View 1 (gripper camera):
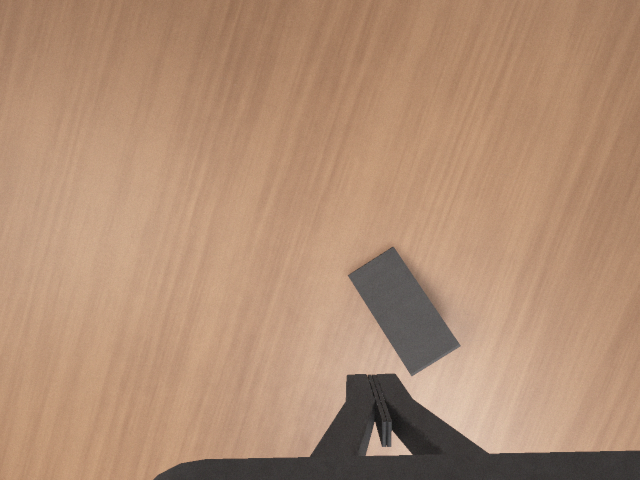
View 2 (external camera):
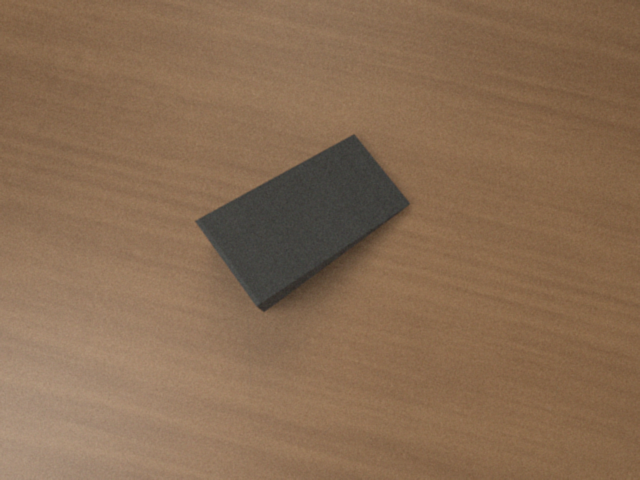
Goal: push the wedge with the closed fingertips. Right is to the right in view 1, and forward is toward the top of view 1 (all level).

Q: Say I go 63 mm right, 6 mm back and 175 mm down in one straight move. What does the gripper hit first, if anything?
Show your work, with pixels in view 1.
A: Path of the gripper's tip: [371, 384] to [416, 297]
Height above the table: 176 mm to 1 mm
After 165 mm, a finger hits the wedge at [426, 307].
Answer: The wedge
